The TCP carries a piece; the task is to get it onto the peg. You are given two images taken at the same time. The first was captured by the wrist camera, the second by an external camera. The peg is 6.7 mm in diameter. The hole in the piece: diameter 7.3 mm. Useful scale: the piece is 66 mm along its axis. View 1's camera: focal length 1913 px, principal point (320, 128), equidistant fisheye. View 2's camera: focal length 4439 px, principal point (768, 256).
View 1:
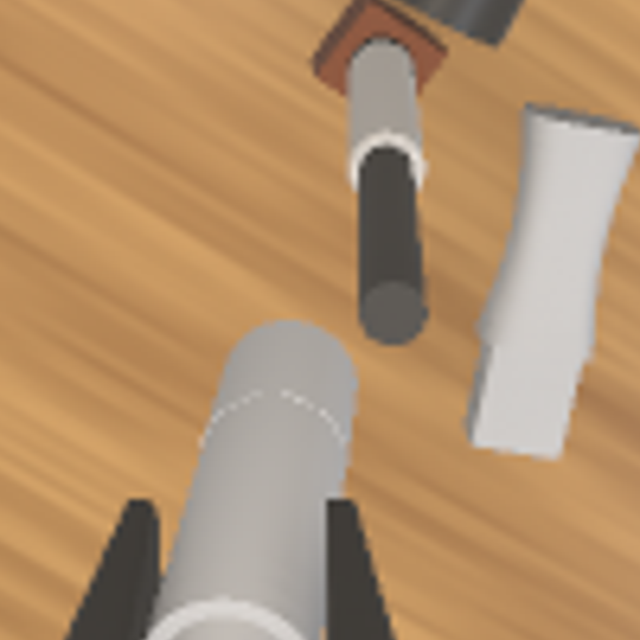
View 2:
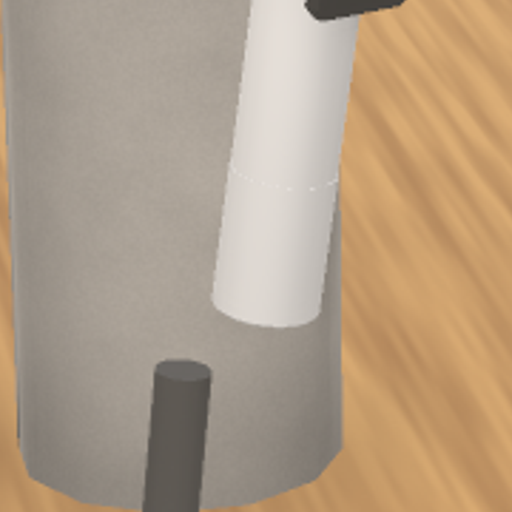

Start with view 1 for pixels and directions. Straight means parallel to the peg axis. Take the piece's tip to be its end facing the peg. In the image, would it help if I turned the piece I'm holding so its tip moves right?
No
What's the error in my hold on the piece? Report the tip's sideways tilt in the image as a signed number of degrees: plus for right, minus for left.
3°
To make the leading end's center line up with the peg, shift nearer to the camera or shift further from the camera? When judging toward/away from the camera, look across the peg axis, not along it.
Nearer
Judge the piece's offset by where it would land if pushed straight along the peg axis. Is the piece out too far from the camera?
Yes
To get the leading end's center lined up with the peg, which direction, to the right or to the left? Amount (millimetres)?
Right, 10 mm
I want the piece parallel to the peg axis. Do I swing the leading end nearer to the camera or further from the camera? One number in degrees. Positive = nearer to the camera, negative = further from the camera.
0
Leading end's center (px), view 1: (290, 381)
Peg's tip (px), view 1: (393, 314)
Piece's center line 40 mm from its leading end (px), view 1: (246, 588)
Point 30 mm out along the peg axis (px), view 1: (398, 440)
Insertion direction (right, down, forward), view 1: [0.02, -0.26, 0.97]
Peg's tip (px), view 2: (183, 369)
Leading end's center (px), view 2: (265, 307)
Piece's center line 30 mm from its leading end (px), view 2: (298, 65)
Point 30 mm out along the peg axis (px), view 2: (205, 129)
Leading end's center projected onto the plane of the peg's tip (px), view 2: (257, 392)
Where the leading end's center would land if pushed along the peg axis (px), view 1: (294, 340)
